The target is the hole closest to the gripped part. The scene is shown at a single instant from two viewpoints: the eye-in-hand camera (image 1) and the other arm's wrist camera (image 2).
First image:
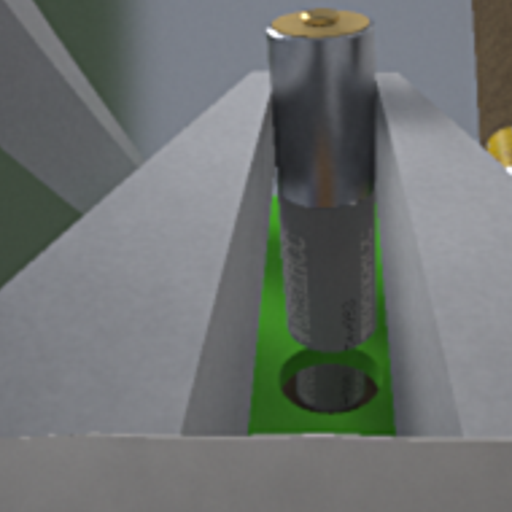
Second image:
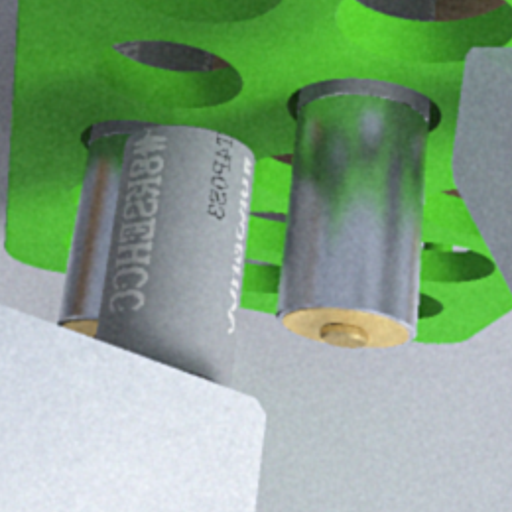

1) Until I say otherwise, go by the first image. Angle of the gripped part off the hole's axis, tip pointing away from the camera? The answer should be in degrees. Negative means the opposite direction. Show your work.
Tip at (331, 324)
50 mm back along its center line: (320, 22)
If it were straight, that would be at (329, 23)
The difference has a component of 1.2 px further from the camera
At about 2.1 px/mm, that's 1.2 / 2.1 = 0.6 mm
Its back end leans asin(0.6 / 50) = 1° that way, so its tip points nearer to the camera
Answer: -1
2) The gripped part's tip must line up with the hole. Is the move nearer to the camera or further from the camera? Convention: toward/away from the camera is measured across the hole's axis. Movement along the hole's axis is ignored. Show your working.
The first image: tip at (331, 324), hole at (330, 377)
The second image: tip at (190, 150), hole at (167, 75)
Let g be the gap along the axis, d the offset away from the first image's camera, and s the offset to the right in the first image
s ≈ 0.3 mm
In the first image it looks 8.6 mm out along the axis: 0.72 g + 0.7 d = 8.6
In the second image it looks 3.7 mm across the axis (right is positive): 1.0 d - 0.06 s = 3.7
Solving: g = 8.3 mm, d = 3.7 mm
Answer: nearer
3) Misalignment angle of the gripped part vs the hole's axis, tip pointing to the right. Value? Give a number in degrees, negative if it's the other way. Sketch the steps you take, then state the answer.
Tip at (331, 324)
50 mm back along its center line: (320, 22)
If it were straight, that would be at (329, 23)
The difference has a component of 9.0 px to the left
At about 7.63 px/mm, that's 9.0 / 7.63 = 1.2 mm
Its back end leans asin(1.2 / 50) = 1° that way, so its tip points to the right
Answer: +1
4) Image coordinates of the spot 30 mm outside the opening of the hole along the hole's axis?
(329, 224)
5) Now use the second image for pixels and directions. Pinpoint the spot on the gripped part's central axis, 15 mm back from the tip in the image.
(173, 280)
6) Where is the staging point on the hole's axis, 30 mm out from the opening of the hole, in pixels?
(127, 334)
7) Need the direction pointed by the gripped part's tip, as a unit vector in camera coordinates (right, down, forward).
[0.17, -0.88, 0.45]
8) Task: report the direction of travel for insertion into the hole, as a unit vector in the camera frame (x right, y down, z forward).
[0.18, -0.88, 0.43]
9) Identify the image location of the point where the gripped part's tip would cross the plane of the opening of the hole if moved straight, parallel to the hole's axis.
(199, 83)
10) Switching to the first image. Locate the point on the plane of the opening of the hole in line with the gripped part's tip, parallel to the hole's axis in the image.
(332, 362)
